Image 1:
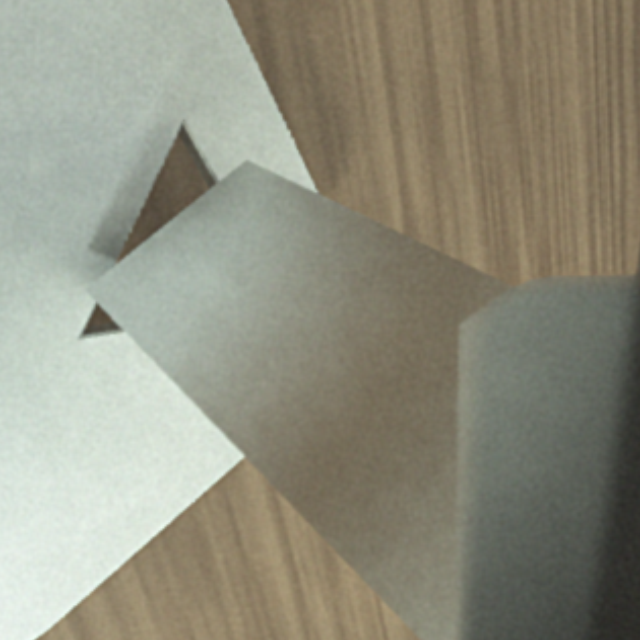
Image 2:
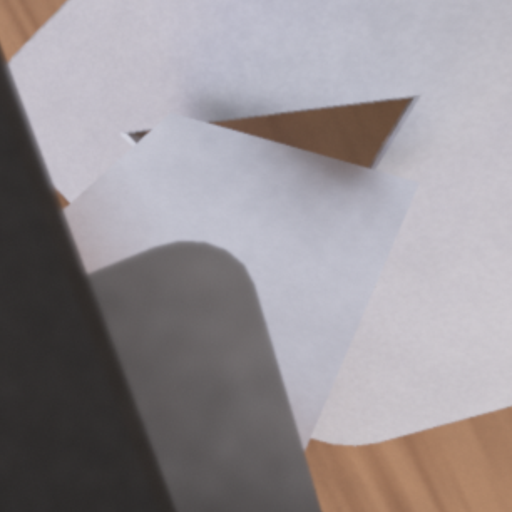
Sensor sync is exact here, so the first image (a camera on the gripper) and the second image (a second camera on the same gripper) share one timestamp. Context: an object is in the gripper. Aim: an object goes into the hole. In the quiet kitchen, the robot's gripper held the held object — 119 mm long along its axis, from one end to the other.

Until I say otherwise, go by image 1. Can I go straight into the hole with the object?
Not yet. Swing the object's rear end 8 deg toward the top of the picture and 4 deg toward the viewer, pivoting on its tip. Roll it 24 deg anticlockwise, as seen from its rear end. Then guide it straight in.
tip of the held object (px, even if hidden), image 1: (195, 262)
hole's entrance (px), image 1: (189, 257)
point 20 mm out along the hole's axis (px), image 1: (240, 278)
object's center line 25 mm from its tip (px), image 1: (264, 314)
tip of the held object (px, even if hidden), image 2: (266, 202)
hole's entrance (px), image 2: (266, 186)
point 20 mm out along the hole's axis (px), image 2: (232, 253)
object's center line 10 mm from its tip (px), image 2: (248, 227)
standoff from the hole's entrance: 5.4 mm
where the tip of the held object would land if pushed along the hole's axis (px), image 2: (274, 186)
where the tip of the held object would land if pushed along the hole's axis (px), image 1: (183, 257)
